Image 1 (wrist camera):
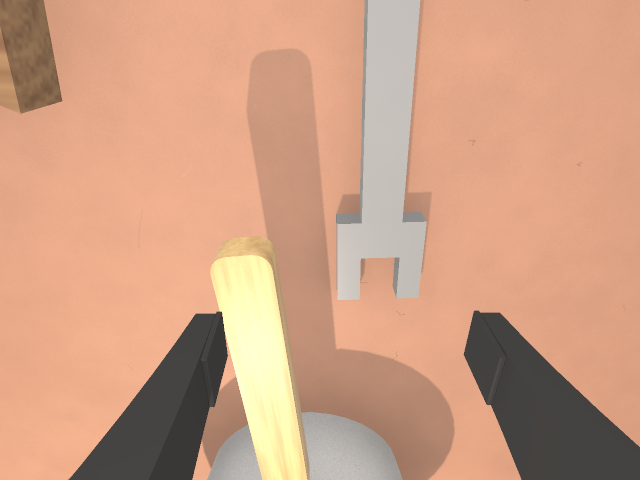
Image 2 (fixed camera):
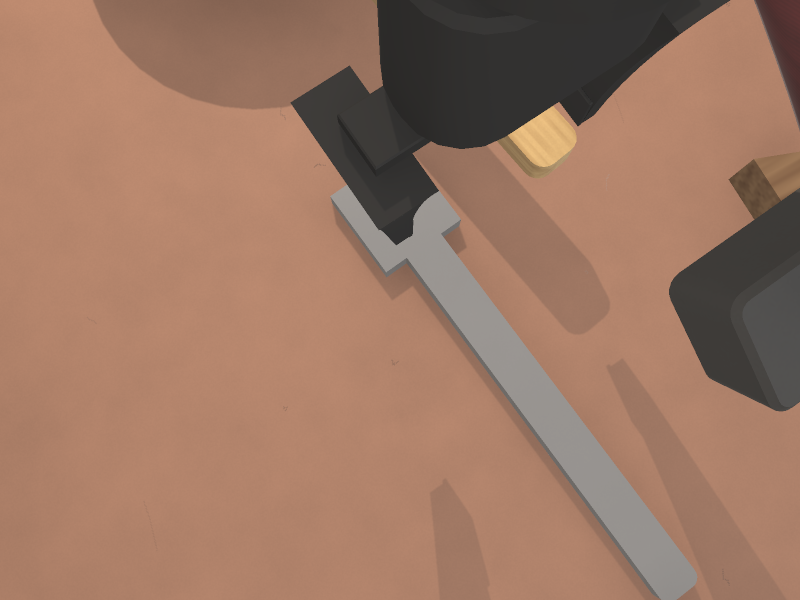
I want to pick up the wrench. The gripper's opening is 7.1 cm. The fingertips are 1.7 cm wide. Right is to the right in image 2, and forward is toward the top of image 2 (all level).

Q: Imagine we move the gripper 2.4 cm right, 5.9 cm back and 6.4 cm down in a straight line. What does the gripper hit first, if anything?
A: Nothing
